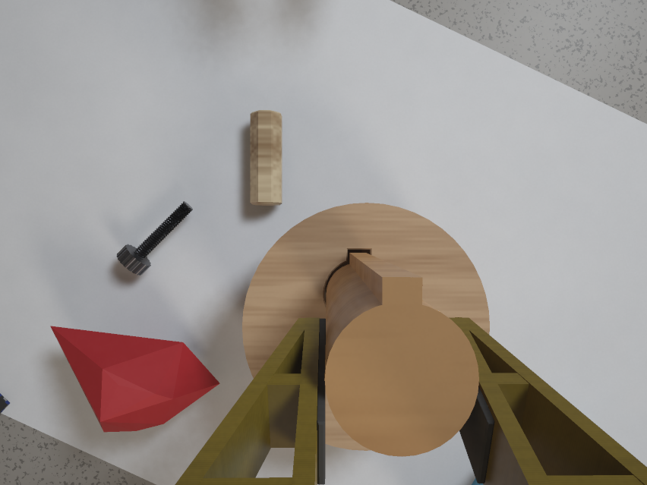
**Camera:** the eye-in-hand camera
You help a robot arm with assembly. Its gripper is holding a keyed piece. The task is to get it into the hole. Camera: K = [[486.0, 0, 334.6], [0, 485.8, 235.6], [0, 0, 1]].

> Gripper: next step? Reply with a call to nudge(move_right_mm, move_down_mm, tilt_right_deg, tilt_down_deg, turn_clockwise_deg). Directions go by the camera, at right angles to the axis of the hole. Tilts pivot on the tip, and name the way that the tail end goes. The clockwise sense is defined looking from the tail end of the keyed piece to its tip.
nudge(0.5, 0.0, 0, 0, 0)

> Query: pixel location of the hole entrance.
(358, 294)

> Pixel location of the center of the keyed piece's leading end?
(357, 294)

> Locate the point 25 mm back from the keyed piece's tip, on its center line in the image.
(362, 303)

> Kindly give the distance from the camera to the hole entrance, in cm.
18.3 cm

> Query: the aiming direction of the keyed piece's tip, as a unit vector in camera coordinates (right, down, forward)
[-0.02, 0.00, 1.00]

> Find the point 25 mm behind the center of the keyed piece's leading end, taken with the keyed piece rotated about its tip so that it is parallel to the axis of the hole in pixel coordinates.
(362, 303)

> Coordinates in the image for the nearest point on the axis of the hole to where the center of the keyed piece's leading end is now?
(358, 294)
